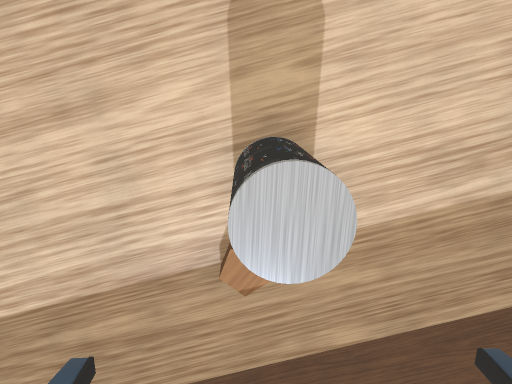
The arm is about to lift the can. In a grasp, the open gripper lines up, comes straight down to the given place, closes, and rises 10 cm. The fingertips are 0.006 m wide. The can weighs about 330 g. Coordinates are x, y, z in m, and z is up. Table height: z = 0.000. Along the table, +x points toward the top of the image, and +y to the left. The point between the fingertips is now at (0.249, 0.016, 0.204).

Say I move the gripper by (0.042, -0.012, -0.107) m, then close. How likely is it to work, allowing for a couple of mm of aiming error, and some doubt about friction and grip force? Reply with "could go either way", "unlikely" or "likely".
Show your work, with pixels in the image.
Open fingertips: (189, 155) and (385, 155)
Their height above the table: 0.097 m
Way in: clear.
The fingers overlap it by 0.025 m from their tips.
They meet a corner or a slope.
That's too steep for friction to hold.
Answer: unlikely

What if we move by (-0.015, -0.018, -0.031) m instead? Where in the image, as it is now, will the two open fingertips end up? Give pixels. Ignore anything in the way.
(180, 336) and (461, 330)

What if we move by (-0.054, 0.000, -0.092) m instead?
(172, 326) and (359, 322)
